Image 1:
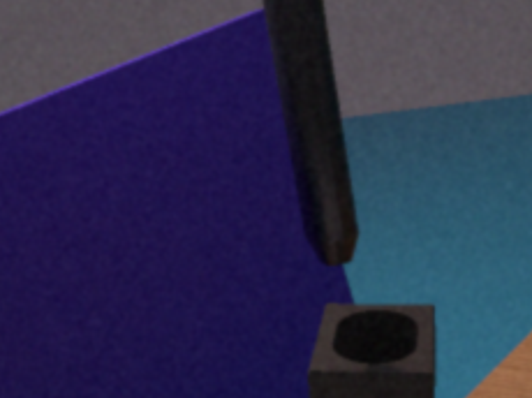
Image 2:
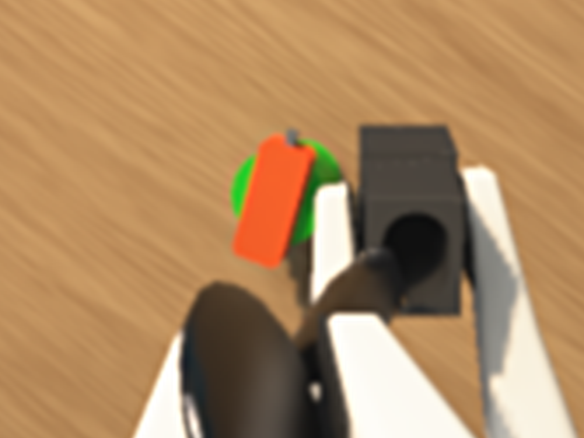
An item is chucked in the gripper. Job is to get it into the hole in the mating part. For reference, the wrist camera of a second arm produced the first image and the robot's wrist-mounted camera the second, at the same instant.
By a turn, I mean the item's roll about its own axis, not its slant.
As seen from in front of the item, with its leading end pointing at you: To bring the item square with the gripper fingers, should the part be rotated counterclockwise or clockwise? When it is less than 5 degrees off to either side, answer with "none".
counterclockwise

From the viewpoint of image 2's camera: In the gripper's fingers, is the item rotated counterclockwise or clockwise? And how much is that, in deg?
21 degrees counterclockwise
